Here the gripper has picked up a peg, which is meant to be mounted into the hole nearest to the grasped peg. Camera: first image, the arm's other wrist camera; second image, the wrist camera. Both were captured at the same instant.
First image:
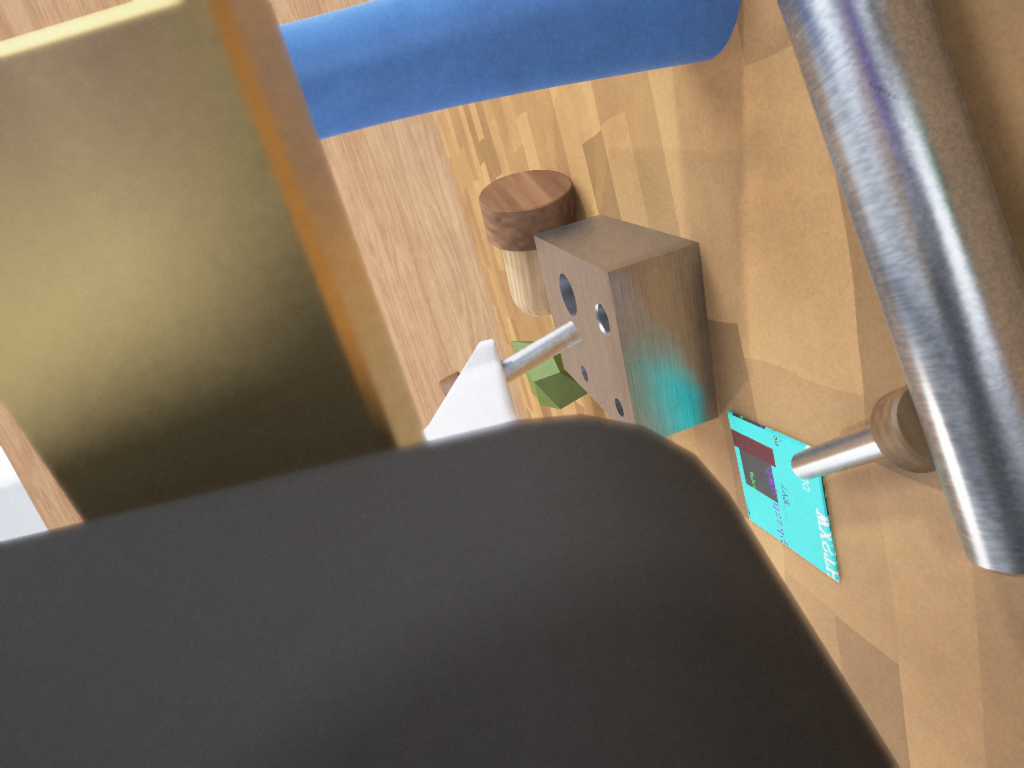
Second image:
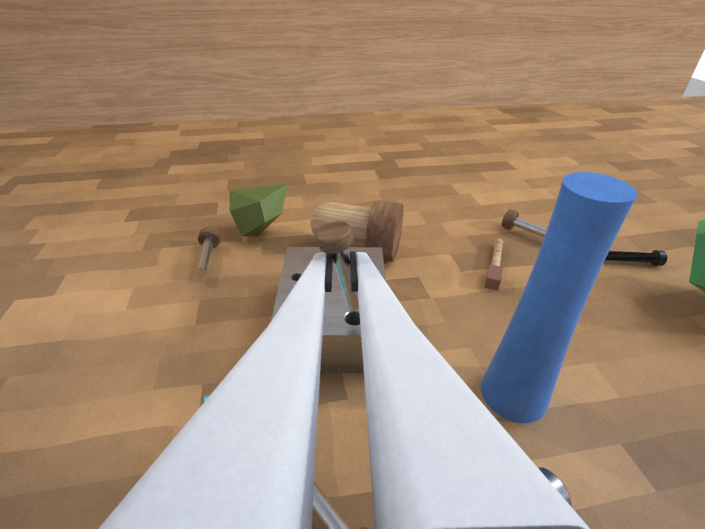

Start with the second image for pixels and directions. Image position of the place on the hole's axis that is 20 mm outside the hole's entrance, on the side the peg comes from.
(354, 281)
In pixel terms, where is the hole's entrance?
(354, 317)
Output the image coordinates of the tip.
(354, 305)
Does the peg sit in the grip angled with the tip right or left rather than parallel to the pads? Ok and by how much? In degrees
13° right
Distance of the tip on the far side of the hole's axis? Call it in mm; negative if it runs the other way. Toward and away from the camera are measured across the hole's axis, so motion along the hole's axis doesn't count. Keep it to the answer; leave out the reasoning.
-1
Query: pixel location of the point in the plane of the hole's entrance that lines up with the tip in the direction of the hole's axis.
(354, 319)
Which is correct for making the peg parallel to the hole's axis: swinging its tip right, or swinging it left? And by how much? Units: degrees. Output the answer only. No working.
13° left
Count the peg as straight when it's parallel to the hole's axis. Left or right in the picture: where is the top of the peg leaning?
Left
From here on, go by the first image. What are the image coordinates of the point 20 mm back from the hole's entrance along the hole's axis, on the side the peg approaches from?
(532, 342)
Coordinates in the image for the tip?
(575, 330)
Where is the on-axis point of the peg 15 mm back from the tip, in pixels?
(526, 359)
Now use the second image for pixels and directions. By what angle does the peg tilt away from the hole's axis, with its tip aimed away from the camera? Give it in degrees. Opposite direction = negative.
1
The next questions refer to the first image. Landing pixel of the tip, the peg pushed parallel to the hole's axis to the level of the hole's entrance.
(604, 320)
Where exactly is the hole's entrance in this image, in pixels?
(602, 319)
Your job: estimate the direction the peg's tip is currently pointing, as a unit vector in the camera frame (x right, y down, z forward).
[0.86, -0.51, 0.04]
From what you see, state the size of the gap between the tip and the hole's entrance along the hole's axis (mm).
8
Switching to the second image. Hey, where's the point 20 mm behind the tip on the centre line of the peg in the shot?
(343, 268)
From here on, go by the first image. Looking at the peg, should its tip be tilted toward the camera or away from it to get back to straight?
away
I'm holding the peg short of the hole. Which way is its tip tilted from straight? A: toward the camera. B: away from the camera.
A
